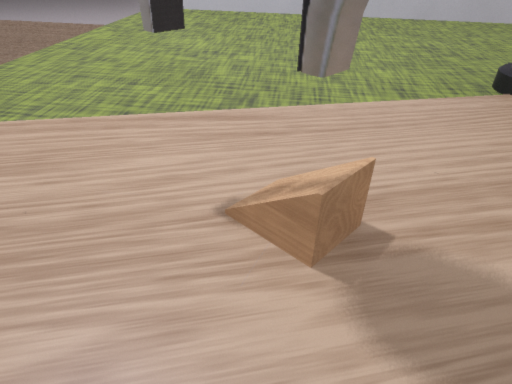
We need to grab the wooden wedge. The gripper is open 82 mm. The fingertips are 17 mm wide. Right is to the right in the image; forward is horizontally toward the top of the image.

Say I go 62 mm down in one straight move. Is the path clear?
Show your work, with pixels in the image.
Path of the gripper's tip: [230, 45] to [231, 176]
Height above the table: 90 mm to 29 mm
After 50 mm, a finger hits the wooden wedge at [317, 193].
Answer: No
